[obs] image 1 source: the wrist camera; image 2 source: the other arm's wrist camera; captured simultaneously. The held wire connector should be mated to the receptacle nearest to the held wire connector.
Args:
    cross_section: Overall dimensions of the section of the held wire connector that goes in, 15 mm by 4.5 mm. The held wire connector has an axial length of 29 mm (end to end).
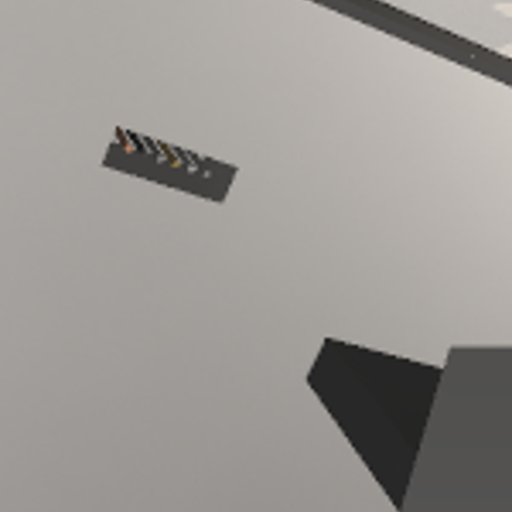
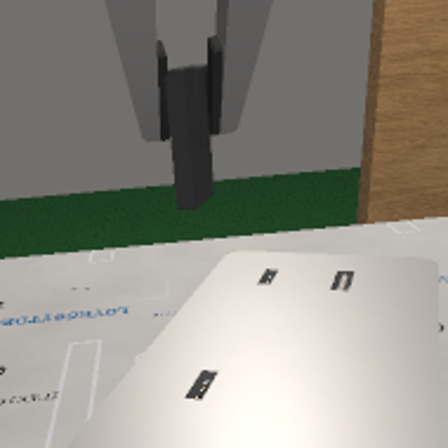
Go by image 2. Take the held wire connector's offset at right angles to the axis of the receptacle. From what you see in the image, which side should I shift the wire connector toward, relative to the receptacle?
The left
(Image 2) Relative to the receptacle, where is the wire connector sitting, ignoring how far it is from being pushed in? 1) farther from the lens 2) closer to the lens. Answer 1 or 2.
1
